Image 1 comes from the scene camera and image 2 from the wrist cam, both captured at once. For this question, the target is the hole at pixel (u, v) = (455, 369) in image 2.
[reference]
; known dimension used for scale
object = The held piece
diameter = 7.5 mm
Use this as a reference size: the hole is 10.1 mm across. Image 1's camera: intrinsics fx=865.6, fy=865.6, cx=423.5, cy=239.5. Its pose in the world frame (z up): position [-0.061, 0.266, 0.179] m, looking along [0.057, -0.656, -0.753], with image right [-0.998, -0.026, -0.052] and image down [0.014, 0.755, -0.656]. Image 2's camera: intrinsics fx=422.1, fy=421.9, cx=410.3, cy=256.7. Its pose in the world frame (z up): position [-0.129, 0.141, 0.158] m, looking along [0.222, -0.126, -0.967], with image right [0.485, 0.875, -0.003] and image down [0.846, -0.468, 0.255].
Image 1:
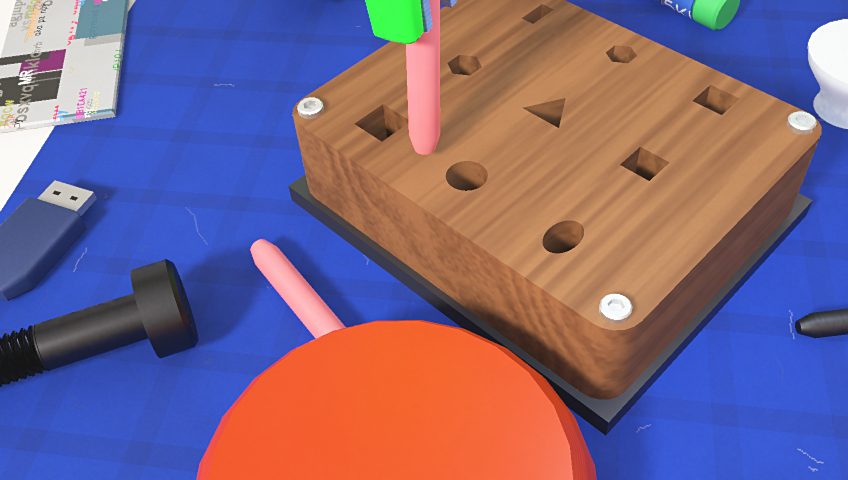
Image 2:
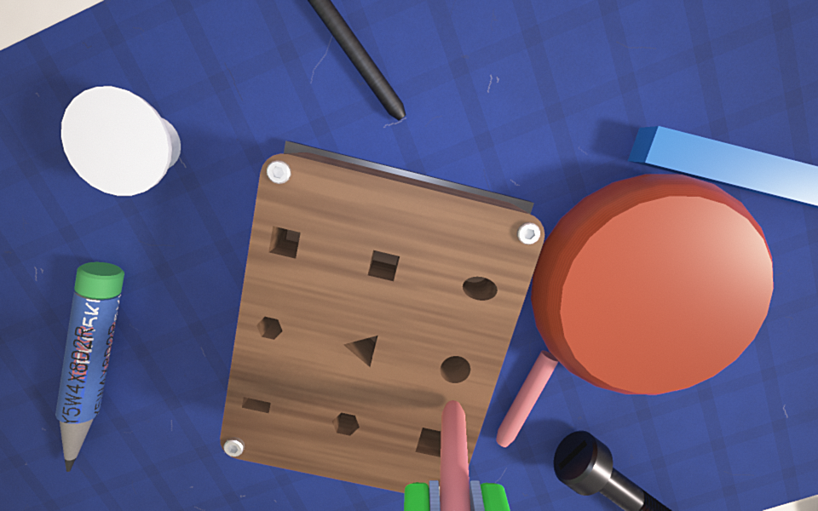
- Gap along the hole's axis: 3 mm
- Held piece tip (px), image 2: x=453, y=407
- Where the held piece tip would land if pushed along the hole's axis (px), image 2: x=452, y=401
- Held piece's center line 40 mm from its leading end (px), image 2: x=454, y=508
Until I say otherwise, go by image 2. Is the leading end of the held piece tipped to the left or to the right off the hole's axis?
Right
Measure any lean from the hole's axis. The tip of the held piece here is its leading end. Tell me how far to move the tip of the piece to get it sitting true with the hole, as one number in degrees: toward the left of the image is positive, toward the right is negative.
4.7°
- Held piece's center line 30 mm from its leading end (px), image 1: x=422, y=39
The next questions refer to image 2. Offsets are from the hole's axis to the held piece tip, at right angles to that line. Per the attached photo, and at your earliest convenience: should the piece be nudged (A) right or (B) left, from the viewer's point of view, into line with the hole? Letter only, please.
A
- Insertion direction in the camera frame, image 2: [0.00, -0.25, 0.97]
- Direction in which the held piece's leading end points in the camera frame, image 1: [0.01, 0.71, 0.70]
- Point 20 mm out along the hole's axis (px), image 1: x=465, y=111
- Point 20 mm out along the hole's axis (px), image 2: x=462, y=405
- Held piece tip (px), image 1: x=424, y=148
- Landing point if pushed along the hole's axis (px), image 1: x=425, y=157
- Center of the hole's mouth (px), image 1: x=466, y=175
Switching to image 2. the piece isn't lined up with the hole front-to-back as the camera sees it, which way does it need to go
forward, toward the camera
